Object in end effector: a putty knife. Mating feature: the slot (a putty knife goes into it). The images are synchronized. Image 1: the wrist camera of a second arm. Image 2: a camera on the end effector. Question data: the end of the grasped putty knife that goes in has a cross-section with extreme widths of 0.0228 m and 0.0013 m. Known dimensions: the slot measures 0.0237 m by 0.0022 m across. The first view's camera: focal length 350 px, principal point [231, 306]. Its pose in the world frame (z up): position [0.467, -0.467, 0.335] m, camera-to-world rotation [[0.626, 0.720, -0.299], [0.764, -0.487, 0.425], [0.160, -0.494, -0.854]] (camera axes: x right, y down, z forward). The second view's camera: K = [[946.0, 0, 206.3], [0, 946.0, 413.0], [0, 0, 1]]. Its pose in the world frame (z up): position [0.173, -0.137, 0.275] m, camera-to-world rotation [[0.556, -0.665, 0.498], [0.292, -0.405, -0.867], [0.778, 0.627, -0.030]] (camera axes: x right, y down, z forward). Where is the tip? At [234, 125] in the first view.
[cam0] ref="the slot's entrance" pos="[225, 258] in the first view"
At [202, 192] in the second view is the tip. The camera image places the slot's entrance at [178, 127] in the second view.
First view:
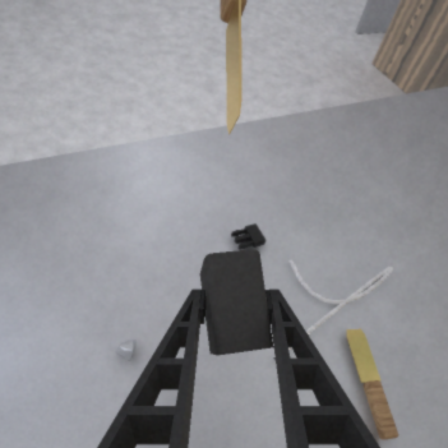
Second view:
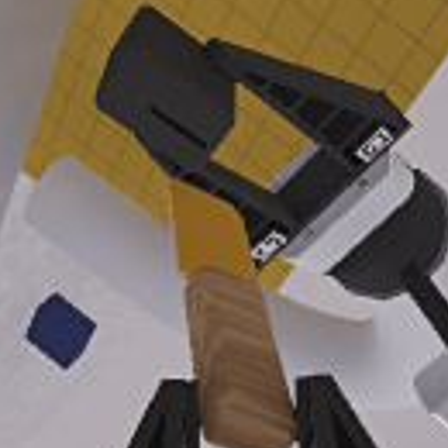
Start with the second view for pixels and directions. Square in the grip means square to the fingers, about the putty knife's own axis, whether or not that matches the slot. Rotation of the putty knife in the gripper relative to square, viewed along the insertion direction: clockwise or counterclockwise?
Clockwise
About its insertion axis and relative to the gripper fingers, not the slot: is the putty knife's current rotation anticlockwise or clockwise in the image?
clockwise
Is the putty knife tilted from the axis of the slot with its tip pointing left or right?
Left
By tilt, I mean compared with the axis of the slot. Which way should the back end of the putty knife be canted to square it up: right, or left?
It should be canted left.
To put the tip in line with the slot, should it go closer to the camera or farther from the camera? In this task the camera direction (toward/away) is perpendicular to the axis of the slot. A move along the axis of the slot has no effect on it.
Farther
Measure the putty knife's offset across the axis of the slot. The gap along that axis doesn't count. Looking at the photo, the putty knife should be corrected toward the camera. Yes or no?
No
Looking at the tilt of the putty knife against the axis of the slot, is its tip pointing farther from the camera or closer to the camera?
Farther
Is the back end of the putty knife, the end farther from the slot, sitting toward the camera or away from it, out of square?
Toward the camera
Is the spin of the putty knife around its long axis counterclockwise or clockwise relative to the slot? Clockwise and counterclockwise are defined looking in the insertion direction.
Counterclockwise
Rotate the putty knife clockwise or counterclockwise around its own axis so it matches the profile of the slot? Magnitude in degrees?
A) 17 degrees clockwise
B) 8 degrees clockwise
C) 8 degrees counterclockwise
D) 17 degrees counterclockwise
B
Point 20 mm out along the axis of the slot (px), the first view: [220, 220]
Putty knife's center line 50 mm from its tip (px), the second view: [218, 270]
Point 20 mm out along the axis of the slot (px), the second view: [174, 151]
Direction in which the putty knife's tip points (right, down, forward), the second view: [-0.08, -0.57, 0.82]
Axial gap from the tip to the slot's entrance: 68.6 mm
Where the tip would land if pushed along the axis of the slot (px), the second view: [210, 103]
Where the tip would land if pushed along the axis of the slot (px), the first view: [252, 254]
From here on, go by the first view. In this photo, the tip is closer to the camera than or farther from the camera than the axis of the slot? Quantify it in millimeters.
Closer, 1.2 mm
